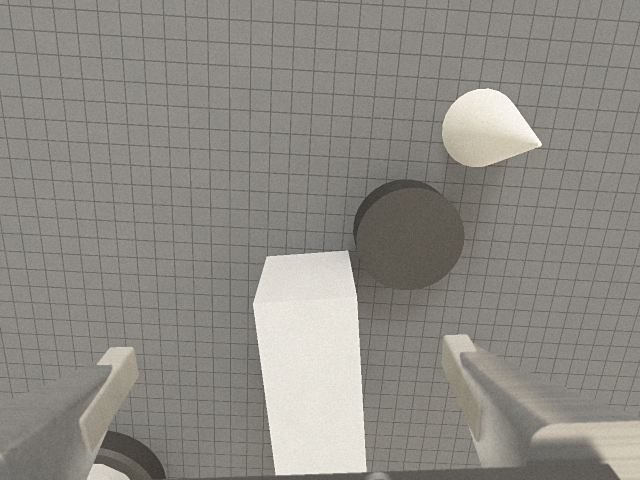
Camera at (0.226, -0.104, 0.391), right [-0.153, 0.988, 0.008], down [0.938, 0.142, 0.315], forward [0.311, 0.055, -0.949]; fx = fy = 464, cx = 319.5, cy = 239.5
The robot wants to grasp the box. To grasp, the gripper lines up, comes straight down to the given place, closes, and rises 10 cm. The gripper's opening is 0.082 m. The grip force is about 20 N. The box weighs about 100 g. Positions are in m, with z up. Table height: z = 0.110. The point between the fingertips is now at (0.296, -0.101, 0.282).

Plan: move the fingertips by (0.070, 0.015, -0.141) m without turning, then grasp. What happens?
It's held firmly, and lifts cleanly.

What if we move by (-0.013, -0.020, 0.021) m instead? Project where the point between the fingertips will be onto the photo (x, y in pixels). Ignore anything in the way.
(197, 343)

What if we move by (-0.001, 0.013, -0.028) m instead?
(332, 312)

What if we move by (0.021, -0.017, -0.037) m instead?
(238, 343)

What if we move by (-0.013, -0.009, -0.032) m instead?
(272, 262)
